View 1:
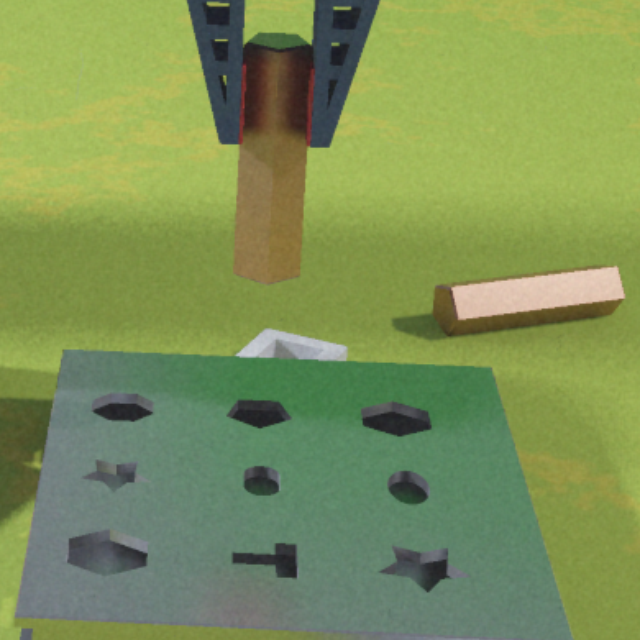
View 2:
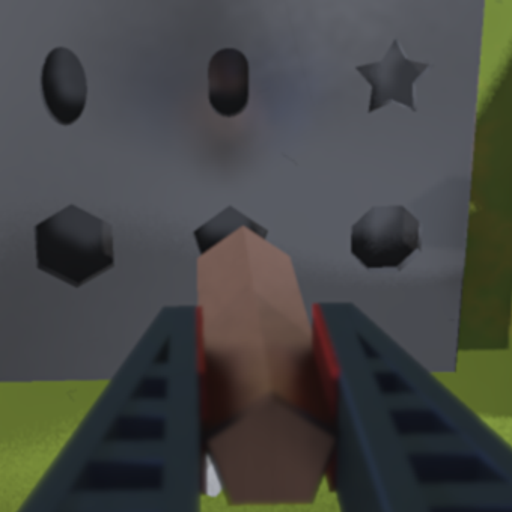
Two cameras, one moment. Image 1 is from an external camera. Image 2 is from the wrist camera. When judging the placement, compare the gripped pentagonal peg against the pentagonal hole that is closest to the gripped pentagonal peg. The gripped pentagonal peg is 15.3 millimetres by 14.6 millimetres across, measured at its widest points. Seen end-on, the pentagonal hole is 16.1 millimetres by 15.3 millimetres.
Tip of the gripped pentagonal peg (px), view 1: (266, 272)
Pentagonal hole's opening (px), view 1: (259, 412)
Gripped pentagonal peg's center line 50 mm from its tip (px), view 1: (277, 65)
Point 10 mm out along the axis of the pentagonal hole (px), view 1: (260, 375)
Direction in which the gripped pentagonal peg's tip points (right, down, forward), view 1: [-0.02, 0.94, 0.34]
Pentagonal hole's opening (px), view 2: (230, 243)
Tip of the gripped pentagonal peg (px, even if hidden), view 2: (243, 270)
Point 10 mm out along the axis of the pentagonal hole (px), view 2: (232, 260)
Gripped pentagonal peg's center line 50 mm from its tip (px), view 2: (267, 429)
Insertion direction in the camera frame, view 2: [-0.01, -0.32, 0.95]
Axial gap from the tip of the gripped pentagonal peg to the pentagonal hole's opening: 41 mm
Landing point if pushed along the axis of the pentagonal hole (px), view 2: (232, 197)
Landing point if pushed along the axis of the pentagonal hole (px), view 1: (257, 431)
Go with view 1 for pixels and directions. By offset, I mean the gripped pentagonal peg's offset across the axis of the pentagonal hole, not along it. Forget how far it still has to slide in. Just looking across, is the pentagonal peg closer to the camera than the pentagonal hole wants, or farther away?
closer
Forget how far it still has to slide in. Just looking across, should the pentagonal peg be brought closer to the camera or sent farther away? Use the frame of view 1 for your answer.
farther away
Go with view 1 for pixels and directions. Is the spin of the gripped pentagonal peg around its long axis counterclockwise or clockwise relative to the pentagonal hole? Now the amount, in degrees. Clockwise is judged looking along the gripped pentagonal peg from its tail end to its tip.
0°
